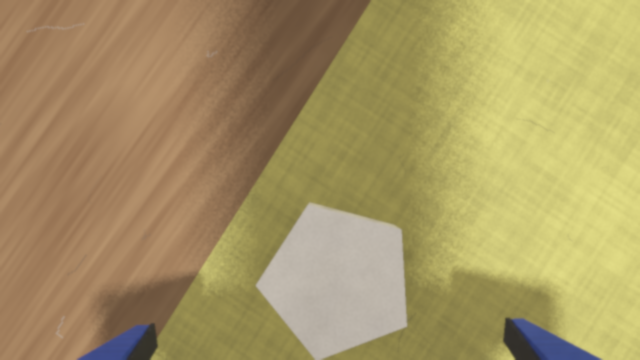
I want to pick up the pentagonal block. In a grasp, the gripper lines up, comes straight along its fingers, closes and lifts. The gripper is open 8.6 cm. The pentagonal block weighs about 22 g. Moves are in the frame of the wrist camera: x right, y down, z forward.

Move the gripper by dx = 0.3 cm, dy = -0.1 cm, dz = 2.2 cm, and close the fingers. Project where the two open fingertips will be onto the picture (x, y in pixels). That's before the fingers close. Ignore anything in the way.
(195, 304) and (481, 299)

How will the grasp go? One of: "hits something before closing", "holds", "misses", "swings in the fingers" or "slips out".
misses

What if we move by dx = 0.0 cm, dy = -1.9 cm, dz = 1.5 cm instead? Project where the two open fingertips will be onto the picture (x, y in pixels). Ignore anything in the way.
(177, 249) and (479, 243)

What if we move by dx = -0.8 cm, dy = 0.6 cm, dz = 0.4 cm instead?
(131, 351) and (465, 346)

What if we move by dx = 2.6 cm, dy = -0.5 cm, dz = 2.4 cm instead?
(271, 289) and (554, 284)

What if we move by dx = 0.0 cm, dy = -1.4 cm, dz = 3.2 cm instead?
(195, 255) and (459, 250)

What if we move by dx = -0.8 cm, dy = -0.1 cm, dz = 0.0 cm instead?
(126, 331) and (473, 325)
